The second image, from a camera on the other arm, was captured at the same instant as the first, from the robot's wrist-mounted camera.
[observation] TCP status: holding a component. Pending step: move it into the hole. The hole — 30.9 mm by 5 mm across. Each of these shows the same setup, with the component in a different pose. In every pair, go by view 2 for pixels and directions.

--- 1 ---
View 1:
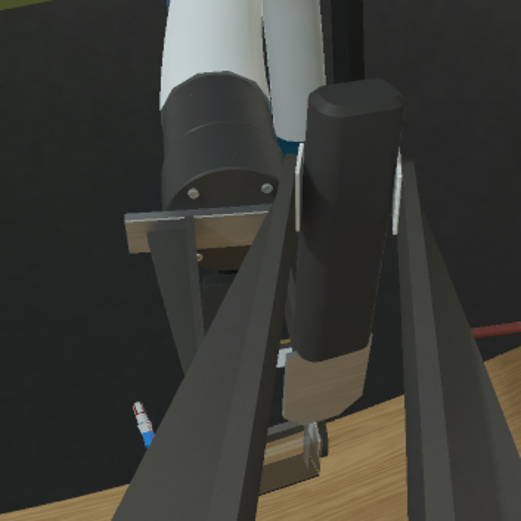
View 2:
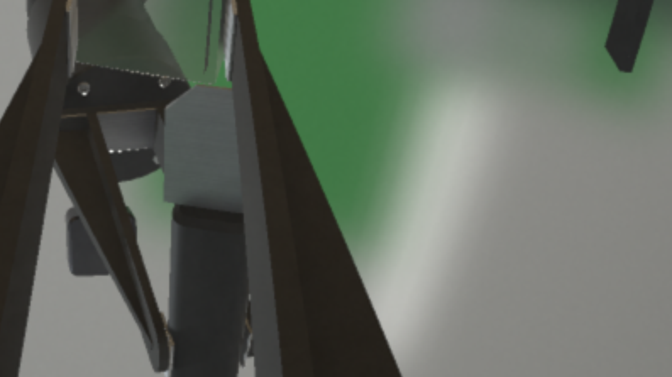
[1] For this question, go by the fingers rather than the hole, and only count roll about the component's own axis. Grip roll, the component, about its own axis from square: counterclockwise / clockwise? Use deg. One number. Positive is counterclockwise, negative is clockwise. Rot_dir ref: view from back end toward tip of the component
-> 27

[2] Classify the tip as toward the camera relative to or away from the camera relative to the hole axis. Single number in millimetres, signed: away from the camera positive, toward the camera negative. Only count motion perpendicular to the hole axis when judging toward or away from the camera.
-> -3

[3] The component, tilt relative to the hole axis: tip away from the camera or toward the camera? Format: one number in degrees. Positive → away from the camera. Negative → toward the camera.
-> 2
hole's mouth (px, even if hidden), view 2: (141, 60)
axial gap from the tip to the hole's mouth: 5 mm

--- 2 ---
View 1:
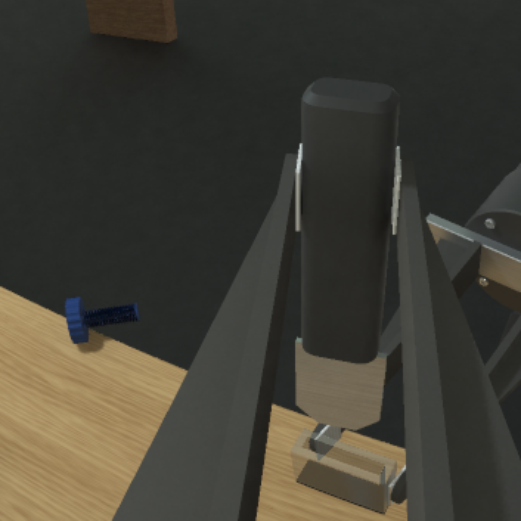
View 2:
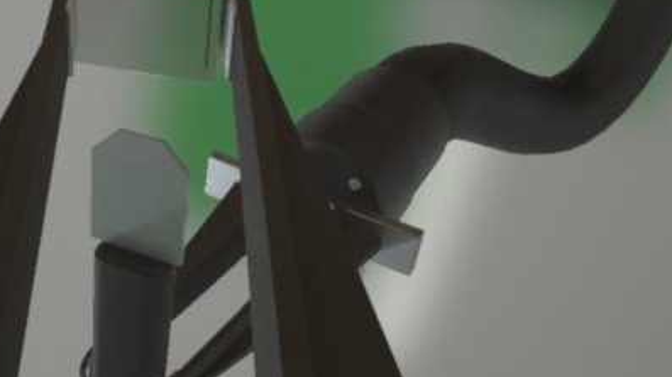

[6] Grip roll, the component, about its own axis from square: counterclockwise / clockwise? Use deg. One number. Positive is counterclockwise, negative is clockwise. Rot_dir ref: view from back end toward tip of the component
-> -11

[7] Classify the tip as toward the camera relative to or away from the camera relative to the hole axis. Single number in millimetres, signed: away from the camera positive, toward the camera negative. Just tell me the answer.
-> 2

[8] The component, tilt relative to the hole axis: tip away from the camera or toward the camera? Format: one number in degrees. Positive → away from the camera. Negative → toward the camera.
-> 7
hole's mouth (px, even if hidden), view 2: (141, 60)
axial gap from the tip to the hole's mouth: 25 mm

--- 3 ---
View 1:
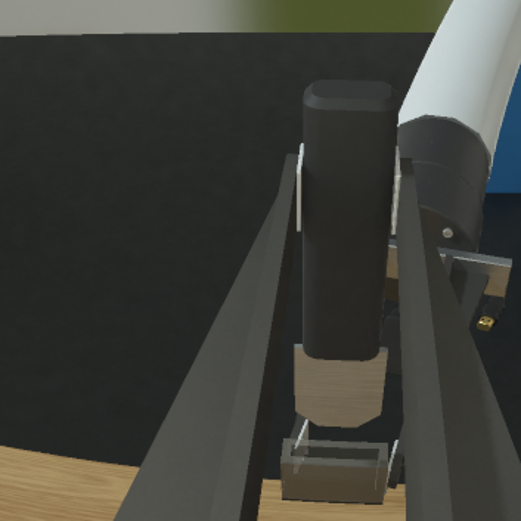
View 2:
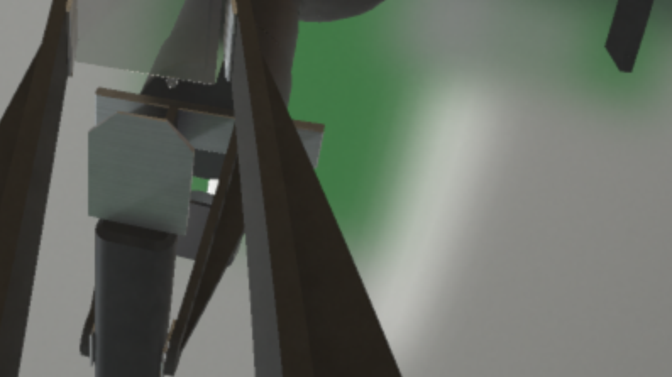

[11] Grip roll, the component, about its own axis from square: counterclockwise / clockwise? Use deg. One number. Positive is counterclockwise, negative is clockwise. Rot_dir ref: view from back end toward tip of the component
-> 0

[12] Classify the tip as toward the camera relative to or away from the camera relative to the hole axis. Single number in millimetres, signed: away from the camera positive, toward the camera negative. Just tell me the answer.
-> 1

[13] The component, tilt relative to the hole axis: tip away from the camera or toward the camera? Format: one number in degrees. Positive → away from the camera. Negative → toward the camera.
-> 0
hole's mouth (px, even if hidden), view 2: (141, 60)
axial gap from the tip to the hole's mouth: 18 mm

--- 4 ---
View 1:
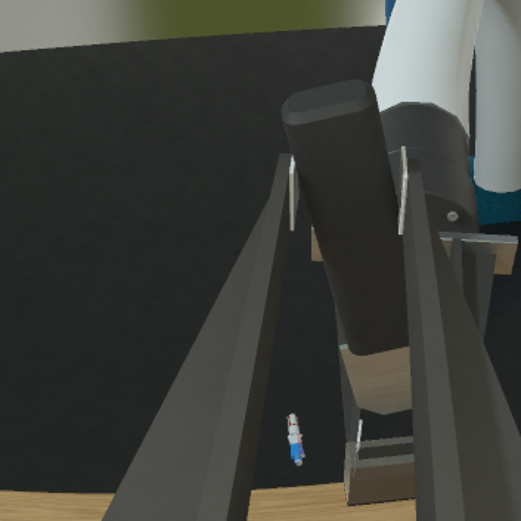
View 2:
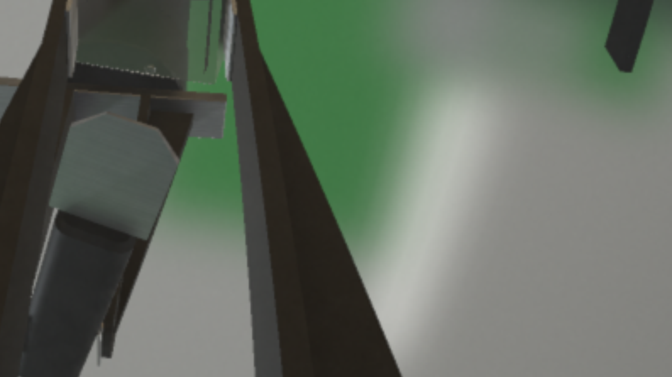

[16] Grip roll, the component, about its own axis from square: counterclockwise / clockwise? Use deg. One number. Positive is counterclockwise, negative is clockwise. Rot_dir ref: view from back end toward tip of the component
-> 8

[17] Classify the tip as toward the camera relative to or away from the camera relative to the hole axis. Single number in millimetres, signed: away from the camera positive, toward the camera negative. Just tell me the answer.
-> -8

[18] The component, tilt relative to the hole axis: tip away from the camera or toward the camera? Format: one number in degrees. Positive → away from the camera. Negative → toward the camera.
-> -5
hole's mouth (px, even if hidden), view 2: (141, 60)
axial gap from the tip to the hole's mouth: 12 mm
